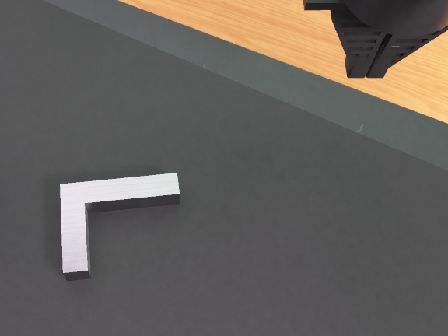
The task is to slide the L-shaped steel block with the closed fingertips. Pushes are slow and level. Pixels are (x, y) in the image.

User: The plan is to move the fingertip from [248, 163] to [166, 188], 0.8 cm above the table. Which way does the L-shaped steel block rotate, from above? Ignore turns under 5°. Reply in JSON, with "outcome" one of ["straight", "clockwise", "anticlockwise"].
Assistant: {"outcome": "straight"}
